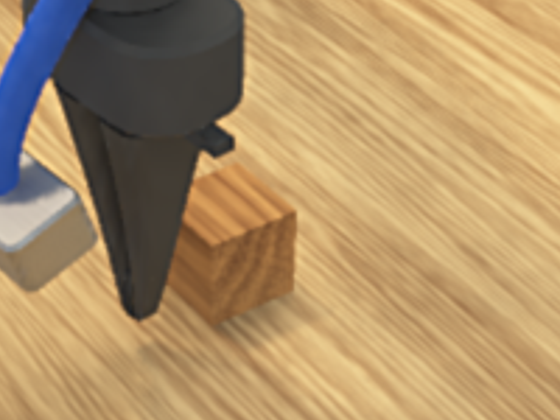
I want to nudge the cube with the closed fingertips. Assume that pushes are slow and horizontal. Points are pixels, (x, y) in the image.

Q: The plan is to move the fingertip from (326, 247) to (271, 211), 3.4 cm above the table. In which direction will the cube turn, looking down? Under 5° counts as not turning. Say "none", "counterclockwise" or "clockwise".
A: counterclockwise
